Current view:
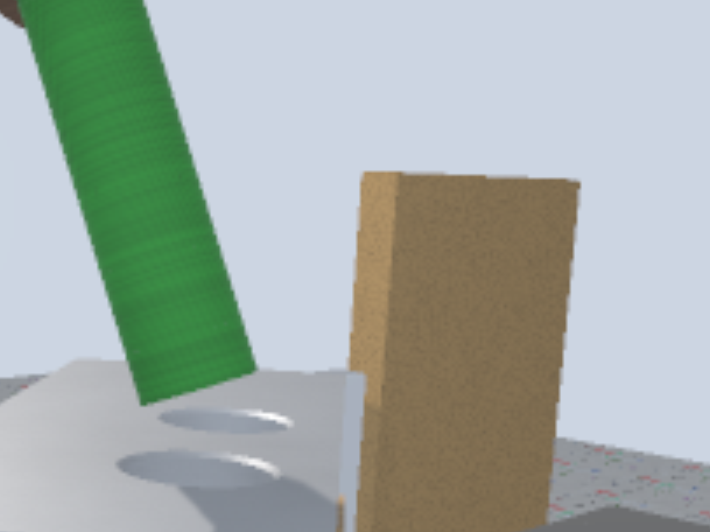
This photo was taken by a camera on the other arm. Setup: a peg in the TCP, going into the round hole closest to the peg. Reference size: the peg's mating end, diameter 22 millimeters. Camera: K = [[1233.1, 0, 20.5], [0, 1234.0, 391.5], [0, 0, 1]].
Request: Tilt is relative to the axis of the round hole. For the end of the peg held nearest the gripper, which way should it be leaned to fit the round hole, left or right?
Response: right
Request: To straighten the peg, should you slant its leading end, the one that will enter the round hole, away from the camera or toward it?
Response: away
